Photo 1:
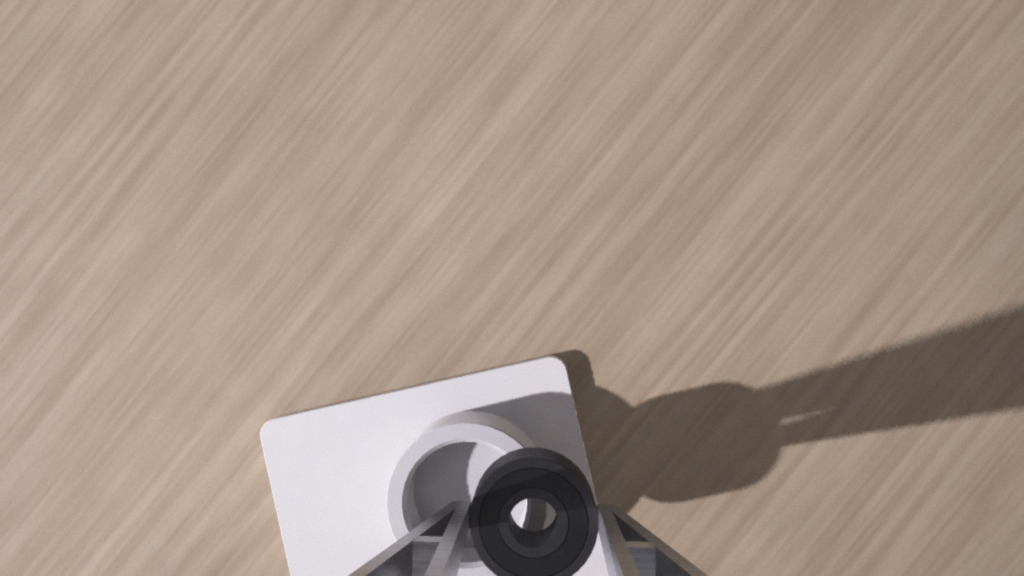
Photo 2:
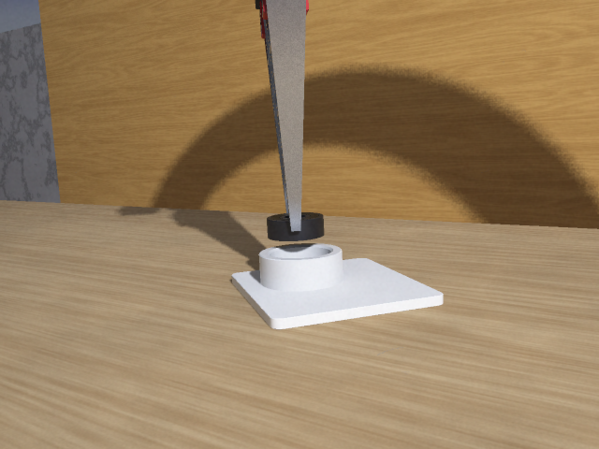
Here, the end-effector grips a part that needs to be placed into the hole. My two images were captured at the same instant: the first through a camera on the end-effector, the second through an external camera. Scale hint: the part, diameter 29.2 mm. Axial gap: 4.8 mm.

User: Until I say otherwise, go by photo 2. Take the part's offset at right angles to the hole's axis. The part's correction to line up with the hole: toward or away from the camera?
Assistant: Toward
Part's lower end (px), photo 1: [533, 508]
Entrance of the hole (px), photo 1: [466, 503]
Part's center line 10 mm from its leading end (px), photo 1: [533, 522]
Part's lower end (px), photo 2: [296, 235]
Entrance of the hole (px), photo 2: [300, 251]
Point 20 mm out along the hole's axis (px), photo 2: [298, 210]
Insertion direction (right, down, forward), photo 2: [0.05, 0.99, 0.15]
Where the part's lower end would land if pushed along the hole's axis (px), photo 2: [296, 244]
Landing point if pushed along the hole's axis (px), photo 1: [533, 501]
